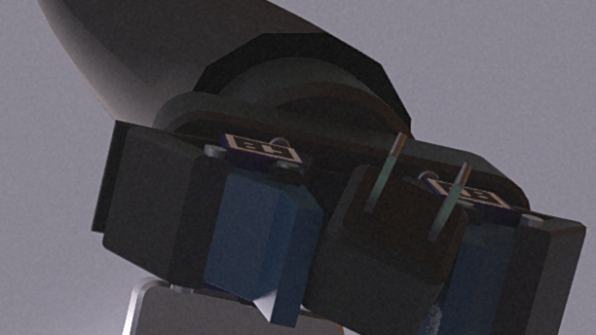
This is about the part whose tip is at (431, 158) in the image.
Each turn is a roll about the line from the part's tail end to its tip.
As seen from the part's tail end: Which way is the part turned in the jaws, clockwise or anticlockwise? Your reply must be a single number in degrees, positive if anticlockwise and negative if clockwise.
17
